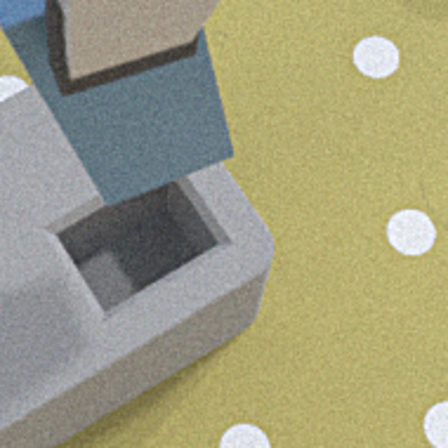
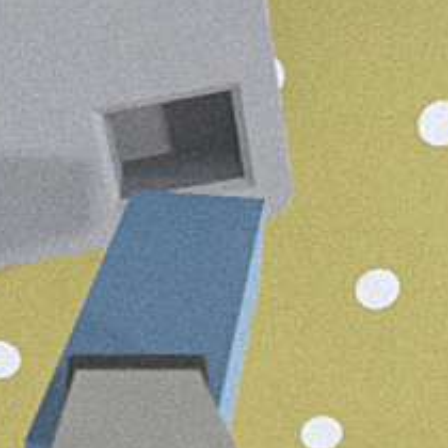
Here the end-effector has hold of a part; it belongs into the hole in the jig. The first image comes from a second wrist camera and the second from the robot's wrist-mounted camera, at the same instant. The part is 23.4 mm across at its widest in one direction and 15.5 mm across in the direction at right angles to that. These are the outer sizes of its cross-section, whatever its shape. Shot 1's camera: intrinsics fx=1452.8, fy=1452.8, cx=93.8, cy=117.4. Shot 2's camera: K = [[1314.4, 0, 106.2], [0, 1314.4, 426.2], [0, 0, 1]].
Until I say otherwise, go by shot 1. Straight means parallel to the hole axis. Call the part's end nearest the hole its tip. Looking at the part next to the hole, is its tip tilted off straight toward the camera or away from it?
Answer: Its tip is tilted off away from the camera.
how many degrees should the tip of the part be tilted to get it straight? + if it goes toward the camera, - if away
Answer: +5°
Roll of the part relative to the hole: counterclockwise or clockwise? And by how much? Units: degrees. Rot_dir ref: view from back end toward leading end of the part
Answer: Clockwise, 12°
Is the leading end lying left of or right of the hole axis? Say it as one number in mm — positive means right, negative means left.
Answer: +3.5
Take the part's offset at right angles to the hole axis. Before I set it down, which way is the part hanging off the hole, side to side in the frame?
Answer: Right
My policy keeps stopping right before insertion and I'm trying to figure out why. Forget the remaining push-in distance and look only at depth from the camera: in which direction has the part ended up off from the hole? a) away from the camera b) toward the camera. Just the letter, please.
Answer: a
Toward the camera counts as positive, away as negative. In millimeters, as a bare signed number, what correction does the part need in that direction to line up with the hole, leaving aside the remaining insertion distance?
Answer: 1.8
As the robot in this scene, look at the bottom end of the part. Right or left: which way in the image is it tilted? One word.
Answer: right
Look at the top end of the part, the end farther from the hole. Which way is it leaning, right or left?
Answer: Left
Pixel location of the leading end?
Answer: [155, 141]
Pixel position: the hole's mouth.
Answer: [137, 236]
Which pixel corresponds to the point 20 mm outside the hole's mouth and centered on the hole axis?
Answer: [136, 202]
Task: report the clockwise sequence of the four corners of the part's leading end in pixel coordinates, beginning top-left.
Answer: [77, 127], [202, 77], [235, 156], [107, 207]
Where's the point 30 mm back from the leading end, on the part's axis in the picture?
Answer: [131, 83]
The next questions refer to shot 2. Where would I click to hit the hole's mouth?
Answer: [174, 149]
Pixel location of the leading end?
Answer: [197, 233]
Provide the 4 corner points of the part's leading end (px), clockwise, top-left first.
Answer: [133, 188], [264, 198], [259, 277], [132, 267]
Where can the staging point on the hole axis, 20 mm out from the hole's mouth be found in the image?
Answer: [174, 183]
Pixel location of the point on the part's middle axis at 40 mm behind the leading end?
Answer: [163, 341]
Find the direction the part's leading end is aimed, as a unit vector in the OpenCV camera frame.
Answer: [0.18, -0.54, 0.82]
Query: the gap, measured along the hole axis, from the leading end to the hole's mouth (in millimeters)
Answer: 46.1 mm
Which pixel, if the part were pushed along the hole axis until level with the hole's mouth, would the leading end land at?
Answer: [192, 147]
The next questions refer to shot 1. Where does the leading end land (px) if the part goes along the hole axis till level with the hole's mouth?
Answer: [154, 227]
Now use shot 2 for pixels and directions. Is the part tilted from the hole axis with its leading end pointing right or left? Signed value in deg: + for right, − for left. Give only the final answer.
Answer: +8
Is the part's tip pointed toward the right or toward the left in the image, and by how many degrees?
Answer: Toward the right, 8°
